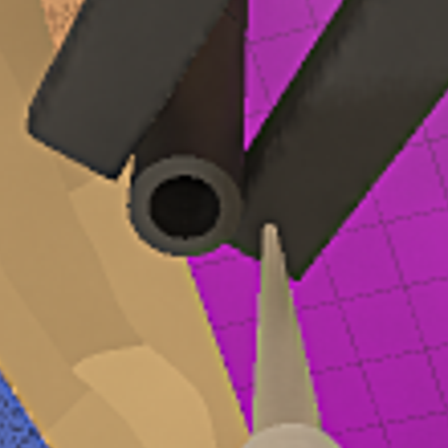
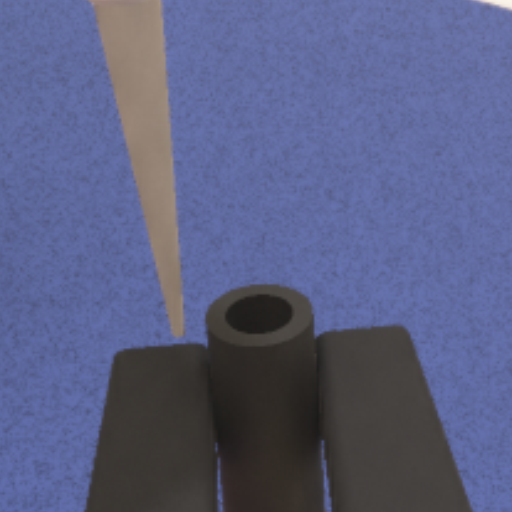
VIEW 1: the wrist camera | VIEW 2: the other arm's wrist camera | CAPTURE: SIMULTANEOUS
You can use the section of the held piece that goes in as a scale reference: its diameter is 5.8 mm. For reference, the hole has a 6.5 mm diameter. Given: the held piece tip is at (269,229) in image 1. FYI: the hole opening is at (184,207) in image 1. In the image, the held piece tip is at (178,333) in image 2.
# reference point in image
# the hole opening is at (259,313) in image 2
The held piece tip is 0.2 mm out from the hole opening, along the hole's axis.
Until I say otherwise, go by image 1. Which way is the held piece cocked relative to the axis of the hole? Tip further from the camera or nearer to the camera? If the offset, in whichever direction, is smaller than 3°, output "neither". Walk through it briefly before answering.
If it were straight, the held piece would be seen about 30° from end-on
It's seen about 30° from end-on
Its rear end leans 30 - 30 = 0°
So: neither
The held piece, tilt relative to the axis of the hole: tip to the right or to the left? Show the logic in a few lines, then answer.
Tip at (269,229)
30 mm back along its center line: (287,433)
If it were straight, that would be at (269,429)
The difference has a component of 18.3 px to the right
At about 13.42 px/mm, that's 18.3 / 13.42 = 1.4 mm
Its rear end leans asin(1.4 / 30) = 3° that way, so its tip points to the left
So: Left
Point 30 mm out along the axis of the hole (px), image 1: (167,403)
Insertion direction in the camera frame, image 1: [0.03, -0.41, 0.91]
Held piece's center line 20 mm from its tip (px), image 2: (148,136)
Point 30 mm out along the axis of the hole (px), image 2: (235,12)
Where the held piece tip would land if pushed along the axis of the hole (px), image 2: (178,334)
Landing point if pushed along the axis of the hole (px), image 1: (269,228)
